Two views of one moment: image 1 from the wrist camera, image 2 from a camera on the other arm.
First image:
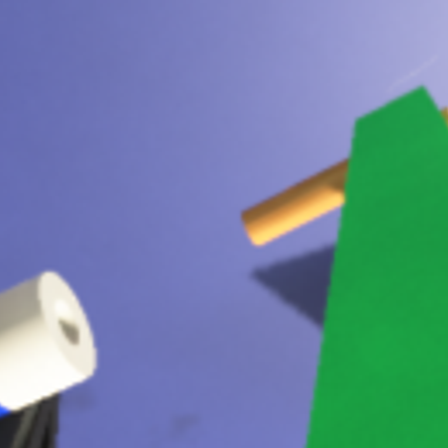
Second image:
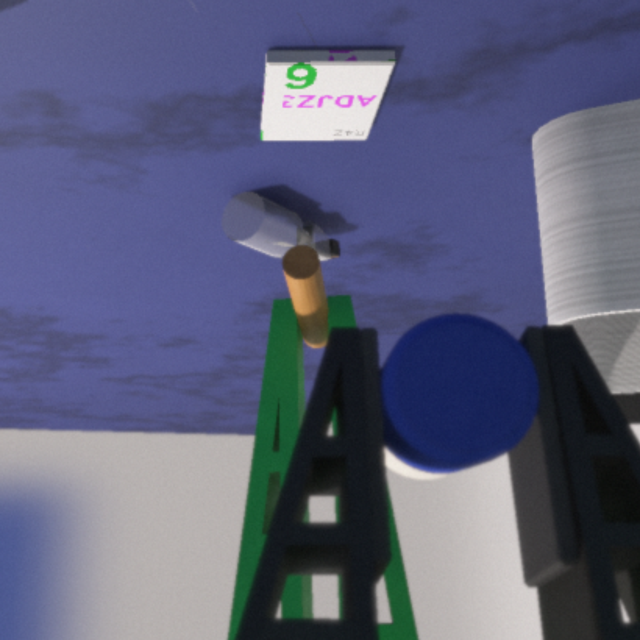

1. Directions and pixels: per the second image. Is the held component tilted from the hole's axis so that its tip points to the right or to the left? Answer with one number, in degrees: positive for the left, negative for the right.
7
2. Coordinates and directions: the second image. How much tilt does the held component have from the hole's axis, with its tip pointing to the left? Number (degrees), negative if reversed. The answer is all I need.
7
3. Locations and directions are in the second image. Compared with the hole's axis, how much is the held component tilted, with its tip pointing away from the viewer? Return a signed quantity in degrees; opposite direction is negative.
3
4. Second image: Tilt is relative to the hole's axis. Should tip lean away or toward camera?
toward
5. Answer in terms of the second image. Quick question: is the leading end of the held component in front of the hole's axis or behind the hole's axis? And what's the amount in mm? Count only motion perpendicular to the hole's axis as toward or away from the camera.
Behind, 20.9 mm
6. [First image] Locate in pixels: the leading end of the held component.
x=250, y=228
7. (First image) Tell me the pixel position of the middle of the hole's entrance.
x=68, y=323
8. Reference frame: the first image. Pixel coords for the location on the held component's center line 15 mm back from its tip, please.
x=336, y=184
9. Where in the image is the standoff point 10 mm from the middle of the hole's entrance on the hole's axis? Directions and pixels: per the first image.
x=138, y=291
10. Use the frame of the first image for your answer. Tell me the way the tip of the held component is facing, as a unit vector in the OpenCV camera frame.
[-0.86, 0.46, 0.22]
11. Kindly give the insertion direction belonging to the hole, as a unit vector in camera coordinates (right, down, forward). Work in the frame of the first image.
[-0.90, 0.42, 0.09]
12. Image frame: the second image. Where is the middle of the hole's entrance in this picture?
x=422, y=418
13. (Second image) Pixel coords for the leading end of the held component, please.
x=300, y=262
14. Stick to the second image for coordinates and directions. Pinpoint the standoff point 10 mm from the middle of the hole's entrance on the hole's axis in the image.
x=410, y=428
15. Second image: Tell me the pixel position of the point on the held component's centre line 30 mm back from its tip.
x=315, y=325
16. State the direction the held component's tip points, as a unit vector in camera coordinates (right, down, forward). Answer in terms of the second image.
[-0.17, -0.32, -0.93]
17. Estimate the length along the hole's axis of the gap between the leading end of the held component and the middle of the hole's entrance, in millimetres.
21.9 mm
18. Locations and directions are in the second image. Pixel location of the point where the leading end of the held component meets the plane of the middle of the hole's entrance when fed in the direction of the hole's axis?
x=302, y=209
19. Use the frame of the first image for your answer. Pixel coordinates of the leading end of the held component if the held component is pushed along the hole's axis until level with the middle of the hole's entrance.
x=123, y=286
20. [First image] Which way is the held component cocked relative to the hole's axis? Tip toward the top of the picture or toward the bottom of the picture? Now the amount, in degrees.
Down, 2 deg
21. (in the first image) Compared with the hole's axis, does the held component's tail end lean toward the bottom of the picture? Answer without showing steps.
No
